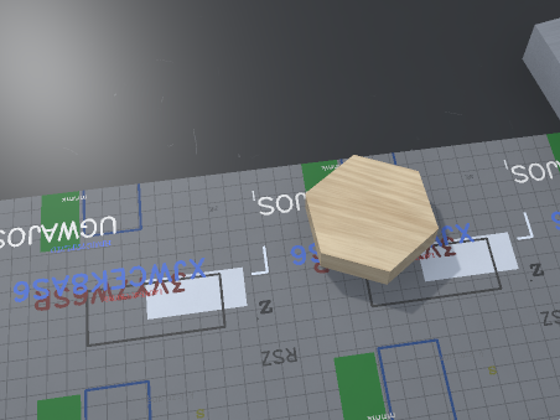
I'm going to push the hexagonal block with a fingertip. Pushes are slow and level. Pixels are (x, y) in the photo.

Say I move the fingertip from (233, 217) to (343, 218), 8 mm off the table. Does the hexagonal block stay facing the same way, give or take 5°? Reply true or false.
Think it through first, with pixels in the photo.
In the photo, it goes mostly right.
The center of mass is at (370, 218).
The push's line passes through the center of mass.
Pushing right, through the center of mass, slides it with almost no turn.
Answer: true
